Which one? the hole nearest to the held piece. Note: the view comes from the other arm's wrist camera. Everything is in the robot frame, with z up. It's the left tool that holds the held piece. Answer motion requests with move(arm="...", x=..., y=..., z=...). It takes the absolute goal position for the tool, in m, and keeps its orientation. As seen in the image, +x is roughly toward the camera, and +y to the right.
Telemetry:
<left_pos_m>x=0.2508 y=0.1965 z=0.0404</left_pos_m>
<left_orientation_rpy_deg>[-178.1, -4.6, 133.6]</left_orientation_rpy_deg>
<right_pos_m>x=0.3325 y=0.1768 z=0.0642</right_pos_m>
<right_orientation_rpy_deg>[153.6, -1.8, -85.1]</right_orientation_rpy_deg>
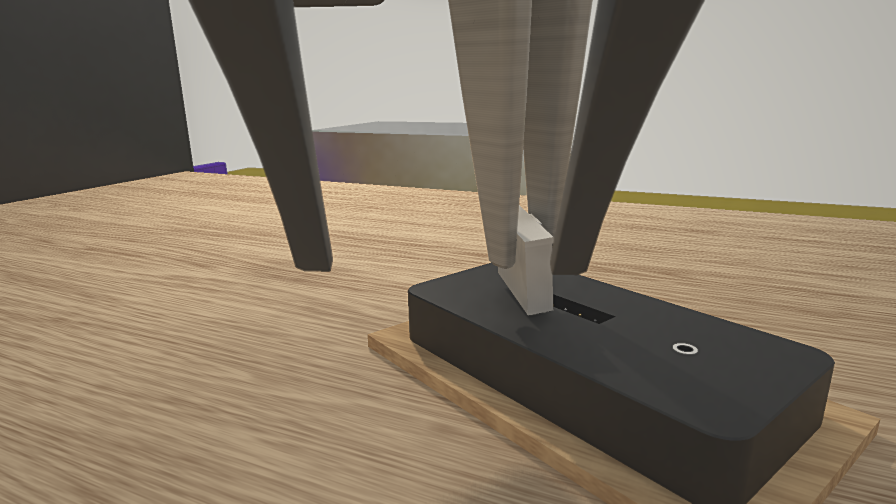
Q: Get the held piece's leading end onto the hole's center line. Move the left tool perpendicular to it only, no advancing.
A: move(arm="left", x=0.2555, y=0.2105, z=0.0404)

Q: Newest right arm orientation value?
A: [153.6, -1.8, -85.1]

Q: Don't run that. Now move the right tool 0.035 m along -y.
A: move(arm="right", x=0.3325, y=0.1418, z=0.0642)
